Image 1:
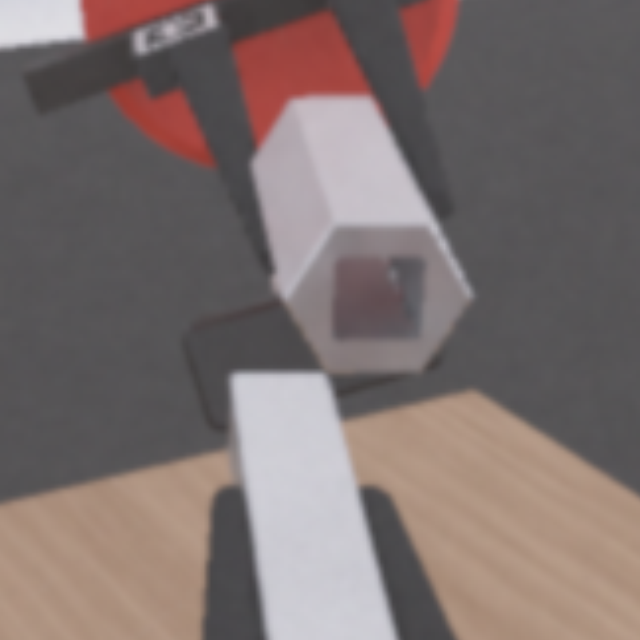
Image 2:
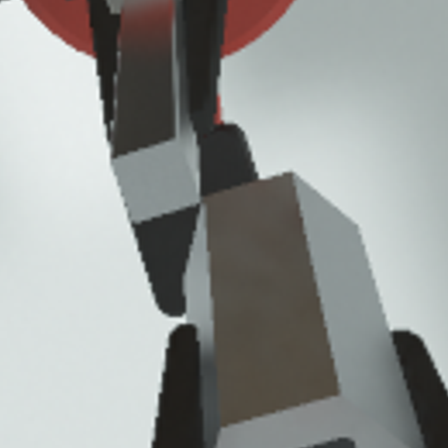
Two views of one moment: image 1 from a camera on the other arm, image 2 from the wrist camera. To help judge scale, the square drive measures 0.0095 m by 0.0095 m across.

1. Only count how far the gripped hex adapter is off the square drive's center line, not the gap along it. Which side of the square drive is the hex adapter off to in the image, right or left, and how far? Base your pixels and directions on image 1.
Right, 13.2 mm
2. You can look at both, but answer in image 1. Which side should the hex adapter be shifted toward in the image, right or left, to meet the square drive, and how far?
Left, 13.2 mm
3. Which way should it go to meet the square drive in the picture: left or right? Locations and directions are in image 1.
Left
